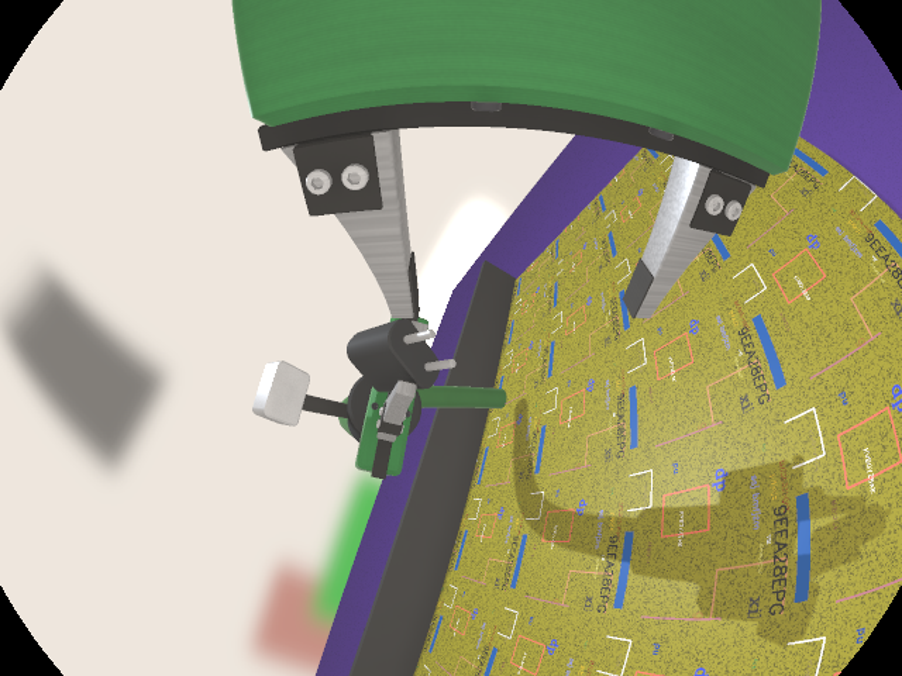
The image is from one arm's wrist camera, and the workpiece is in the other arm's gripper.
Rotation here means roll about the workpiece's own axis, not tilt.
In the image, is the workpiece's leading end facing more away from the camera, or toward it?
toward
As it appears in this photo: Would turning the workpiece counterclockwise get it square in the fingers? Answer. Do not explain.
yes
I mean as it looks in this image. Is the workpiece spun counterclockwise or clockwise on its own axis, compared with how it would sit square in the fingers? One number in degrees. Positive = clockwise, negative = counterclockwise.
23.0
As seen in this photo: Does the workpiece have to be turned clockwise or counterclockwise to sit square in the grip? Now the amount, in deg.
23.0° counterclockwise
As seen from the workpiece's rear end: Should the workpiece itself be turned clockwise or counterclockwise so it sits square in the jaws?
clockwise
